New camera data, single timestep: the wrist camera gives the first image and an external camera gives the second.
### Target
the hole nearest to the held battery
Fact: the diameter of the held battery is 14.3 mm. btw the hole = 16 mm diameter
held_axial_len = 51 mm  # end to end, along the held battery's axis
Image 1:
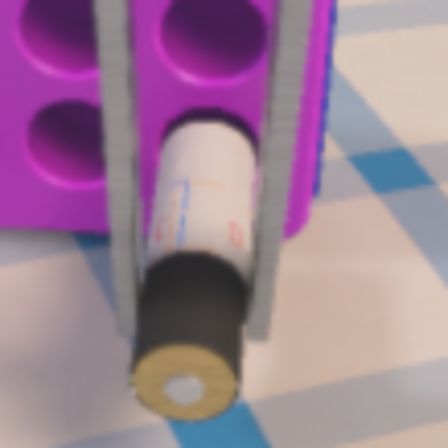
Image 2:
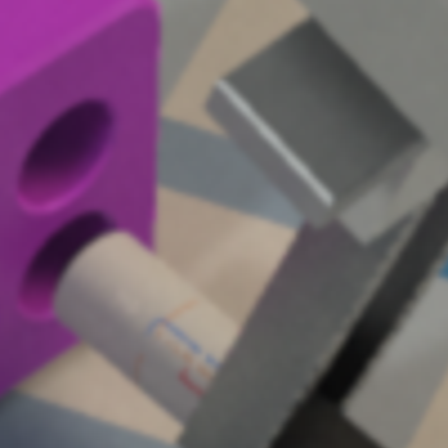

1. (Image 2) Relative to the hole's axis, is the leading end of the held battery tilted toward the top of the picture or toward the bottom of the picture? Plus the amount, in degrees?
Up, 0.2°

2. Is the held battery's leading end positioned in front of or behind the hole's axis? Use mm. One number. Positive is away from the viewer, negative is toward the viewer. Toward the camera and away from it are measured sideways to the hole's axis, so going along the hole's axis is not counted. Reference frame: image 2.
-2

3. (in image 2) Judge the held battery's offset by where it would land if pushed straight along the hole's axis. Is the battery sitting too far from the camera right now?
No

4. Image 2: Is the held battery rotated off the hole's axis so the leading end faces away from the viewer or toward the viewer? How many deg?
Toward, 0.2°

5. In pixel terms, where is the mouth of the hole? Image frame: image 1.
[209, 152]

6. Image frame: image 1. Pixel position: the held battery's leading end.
[207, 159]

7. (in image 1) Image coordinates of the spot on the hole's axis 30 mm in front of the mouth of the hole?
[197, 271]

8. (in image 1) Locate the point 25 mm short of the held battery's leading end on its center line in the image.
[197, 260]

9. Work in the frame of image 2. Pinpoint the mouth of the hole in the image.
[68, 266]

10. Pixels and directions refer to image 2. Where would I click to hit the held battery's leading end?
[93, 276]

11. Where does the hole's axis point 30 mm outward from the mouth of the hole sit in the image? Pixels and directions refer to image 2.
[223, 396]

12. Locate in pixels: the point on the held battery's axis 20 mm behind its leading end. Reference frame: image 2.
[196, 364]

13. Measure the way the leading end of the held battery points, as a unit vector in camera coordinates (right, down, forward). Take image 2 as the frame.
[-0.63, -0.61, 0.47]

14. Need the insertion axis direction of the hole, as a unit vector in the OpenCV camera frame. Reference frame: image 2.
[-0.63, -0.61, 0.47]

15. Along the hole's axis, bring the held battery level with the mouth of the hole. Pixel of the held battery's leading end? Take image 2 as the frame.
[68, 255]

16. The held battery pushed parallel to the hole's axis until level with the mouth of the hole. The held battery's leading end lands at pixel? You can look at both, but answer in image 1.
[209, 142]
